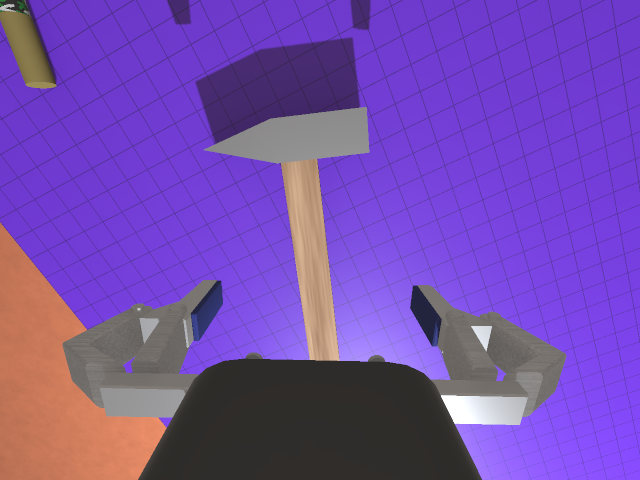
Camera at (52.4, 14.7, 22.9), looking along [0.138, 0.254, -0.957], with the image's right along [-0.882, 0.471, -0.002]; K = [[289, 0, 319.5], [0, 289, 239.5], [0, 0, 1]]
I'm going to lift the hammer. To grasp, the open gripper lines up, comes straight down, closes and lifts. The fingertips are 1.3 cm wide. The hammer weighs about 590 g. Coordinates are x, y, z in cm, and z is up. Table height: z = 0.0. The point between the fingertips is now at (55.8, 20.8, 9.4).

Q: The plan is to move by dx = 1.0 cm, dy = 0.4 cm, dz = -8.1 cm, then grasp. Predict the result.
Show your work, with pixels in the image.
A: Open fingertips: (248, 253) and (371, 256)
Their height above the table: 1.2 cm
Way in: clear.
The fingers overlap it by 0.9 cm from their tips.
Width at the pads: 2.6 cm
Once gripped, the pads press on it about 5° from head-on.
Weight: about 590 g
Center of mass: (303, 154), 7.8 cm horizontally from the middle of where it's gripped
That's more twist than the pads can resist.
Answer: It swings in the fingers, since they grip too far from its center of mass.

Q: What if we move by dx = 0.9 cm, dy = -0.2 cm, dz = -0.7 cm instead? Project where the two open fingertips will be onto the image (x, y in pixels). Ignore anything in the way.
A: (210, 290) and (389, 295)

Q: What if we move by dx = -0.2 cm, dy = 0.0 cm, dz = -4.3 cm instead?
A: (246, 260) and (394, 264)
